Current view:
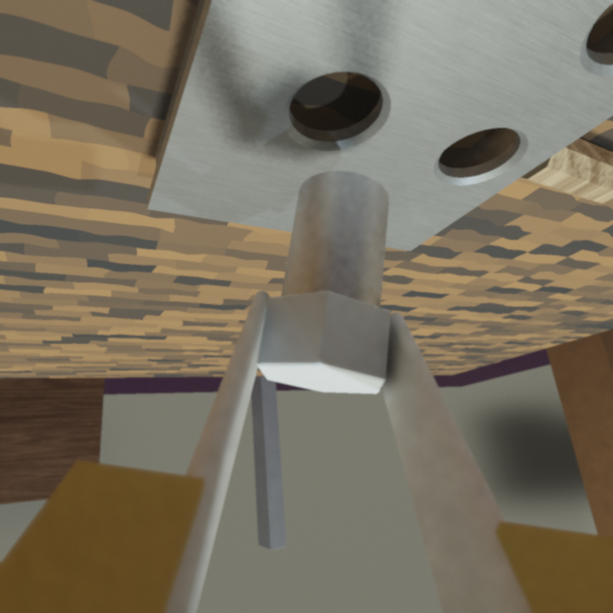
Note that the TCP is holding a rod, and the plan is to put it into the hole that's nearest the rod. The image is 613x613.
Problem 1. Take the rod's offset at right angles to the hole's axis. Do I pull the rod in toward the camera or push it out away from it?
Pull it in toward the camera, 5.1 mm.
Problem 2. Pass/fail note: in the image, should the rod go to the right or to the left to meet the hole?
To the right
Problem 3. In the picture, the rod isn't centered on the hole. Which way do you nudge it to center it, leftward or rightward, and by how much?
Rightward, 1.3 mm
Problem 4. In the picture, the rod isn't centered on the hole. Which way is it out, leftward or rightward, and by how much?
Leftward, 1.3 mm
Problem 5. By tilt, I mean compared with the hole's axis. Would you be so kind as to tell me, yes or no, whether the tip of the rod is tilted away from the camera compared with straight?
Yes
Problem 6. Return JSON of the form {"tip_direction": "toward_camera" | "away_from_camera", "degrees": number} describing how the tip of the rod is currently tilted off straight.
{"tip_direction": "away_from_camera", "degrees": 3}
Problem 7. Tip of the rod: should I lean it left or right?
Left.
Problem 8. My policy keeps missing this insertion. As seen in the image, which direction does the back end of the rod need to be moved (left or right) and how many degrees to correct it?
Right, 13 degrees
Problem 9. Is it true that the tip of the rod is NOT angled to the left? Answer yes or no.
yes
